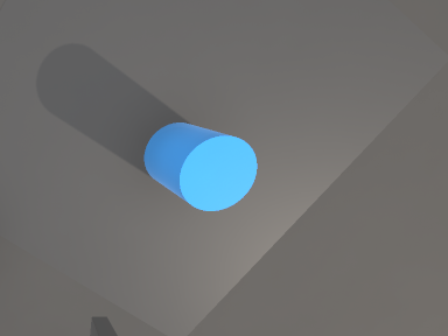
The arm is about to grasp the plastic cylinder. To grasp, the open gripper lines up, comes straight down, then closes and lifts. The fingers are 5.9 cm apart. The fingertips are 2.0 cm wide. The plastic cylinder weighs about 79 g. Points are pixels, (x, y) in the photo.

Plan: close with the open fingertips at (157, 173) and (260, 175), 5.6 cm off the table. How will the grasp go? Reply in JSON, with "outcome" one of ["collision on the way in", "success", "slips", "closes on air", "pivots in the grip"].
{"outcome": "success"}
